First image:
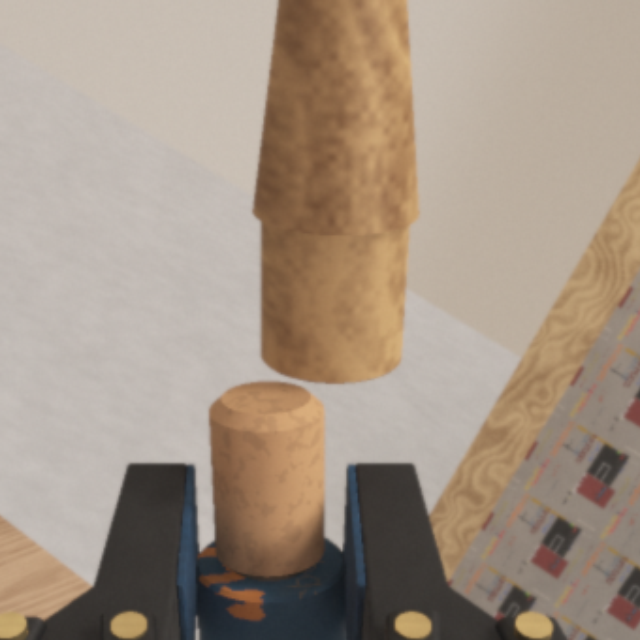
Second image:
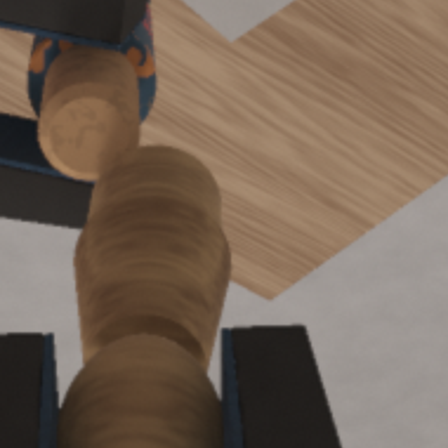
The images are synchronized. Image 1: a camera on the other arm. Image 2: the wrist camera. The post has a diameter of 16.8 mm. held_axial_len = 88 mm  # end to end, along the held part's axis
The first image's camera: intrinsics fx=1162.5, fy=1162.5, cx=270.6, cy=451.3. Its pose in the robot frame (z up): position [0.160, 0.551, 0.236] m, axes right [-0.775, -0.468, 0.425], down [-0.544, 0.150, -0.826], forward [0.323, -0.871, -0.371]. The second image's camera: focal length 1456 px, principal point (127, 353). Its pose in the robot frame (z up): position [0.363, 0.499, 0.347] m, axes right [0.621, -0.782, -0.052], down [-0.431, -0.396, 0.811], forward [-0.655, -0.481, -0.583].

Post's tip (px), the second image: (89, 136)

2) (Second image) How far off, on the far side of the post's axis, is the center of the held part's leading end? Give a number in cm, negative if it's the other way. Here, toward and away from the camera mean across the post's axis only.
+1.17

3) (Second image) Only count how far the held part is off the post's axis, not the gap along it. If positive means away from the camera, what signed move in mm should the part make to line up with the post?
-11.7 mm
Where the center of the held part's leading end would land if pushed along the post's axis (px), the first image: (330, 365)
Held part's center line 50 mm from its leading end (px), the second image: (146, 353)
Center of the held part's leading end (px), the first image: (330, 356)
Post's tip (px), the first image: (266, 397)

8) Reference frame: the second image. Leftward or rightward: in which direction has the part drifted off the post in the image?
Rightward

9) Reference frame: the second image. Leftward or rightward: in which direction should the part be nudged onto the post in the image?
Leftward

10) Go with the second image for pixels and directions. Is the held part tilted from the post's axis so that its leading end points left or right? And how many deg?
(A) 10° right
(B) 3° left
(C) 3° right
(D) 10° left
C

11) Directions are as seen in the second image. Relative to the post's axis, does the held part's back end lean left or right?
Left
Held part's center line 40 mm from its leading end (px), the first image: (339, 87)
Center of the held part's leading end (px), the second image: (156, 205)
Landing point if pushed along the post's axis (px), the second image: (156, 202)
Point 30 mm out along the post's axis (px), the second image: (85, 206)
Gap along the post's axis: 0.16 cm

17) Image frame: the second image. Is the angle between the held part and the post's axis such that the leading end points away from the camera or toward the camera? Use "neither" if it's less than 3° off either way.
neither

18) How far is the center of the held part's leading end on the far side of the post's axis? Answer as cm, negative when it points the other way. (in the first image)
+1.27
